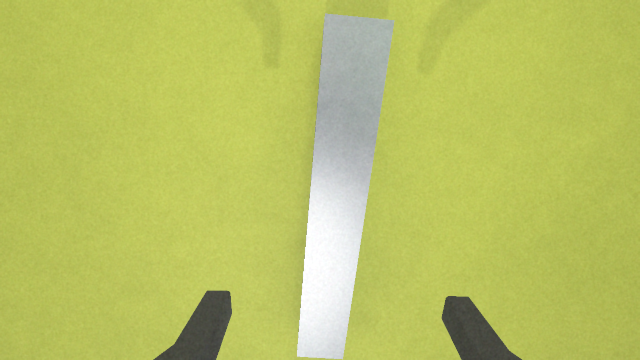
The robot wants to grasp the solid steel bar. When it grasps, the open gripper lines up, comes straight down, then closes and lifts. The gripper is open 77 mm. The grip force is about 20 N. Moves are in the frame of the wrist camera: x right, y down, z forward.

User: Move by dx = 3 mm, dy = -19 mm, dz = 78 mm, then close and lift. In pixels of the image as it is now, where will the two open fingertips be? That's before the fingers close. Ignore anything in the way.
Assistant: [272, 221] and [398, 224]

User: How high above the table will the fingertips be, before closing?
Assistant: 30 mm

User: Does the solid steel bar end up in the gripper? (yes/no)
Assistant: no

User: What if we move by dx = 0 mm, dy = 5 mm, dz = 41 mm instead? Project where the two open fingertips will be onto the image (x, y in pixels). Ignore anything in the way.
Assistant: [254, 279] and [410, 283]

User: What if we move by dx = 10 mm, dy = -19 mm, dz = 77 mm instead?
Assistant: [283, 221] and [410, 225]

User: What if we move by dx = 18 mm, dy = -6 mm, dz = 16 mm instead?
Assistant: [286, 273] and [471, 278]

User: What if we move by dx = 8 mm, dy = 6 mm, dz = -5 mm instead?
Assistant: [249, 327] and [471, 332]

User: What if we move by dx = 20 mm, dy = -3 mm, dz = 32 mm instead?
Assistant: [293, 270] and [458, 274]

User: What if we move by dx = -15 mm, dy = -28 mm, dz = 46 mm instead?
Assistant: [227, 213] and [379, 217]

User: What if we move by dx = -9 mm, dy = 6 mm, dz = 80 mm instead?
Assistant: [252, 261] and [377, 264]
